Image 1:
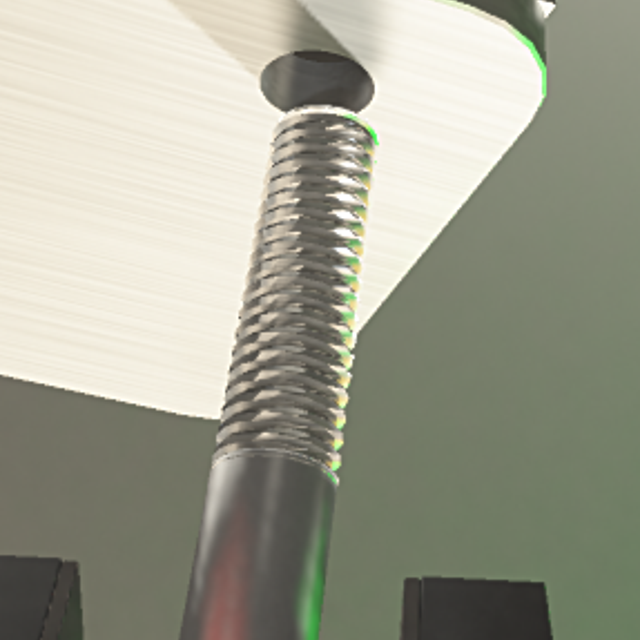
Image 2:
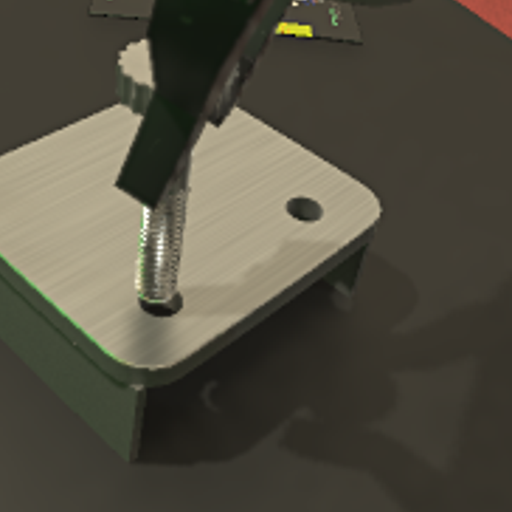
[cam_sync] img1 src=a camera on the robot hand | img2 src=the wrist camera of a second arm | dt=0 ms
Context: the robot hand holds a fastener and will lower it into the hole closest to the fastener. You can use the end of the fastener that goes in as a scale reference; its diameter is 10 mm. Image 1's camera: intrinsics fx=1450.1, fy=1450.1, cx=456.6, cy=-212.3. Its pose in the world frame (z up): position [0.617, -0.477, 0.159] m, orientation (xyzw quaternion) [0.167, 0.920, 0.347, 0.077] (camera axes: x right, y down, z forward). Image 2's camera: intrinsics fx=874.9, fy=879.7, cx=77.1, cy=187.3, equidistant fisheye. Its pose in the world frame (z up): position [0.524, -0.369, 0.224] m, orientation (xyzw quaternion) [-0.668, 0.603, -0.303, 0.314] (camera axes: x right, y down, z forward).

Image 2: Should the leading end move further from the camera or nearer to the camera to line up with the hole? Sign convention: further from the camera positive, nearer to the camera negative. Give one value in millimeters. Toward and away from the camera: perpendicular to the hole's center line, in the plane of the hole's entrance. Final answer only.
1
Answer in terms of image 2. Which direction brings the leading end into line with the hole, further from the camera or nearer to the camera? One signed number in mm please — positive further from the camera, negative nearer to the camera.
1
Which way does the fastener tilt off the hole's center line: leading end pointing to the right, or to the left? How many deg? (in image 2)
0 deg
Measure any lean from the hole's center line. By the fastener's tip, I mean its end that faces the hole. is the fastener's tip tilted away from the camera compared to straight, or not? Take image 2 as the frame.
no
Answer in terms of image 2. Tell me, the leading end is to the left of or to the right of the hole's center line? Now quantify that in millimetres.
2 mm left
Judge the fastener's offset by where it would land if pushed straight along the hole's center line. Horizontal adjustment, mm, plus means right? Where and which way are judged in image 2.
2 mm
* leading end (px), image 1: (327, 134)
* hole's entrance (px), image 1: (317, 86)
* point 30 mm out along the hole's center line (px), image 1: (279, 402)
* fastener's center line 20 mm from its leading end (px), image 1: (294, 343)
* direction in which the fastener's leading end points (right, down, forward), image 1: [0.07, -0.68, 0.73]
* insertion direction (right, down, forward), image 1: [0.02, -0.66, 0.75]
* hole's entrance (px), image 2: (160, 301)
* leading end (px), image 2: (155, 289)
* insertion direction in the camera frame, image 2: [-0.03, 0.79, 0.62]
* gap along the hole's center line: 4 mm
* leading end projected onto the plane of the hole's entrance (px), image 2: (153, 302)
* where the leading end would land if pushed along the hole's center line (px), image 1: (331, 95)
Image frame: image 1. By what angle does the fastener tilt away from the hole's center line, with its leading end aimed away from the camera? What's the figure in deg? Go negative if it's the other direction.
-1
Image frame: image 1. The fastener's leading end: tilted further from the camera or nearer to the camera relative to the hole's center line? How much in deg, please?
1 deg nearer
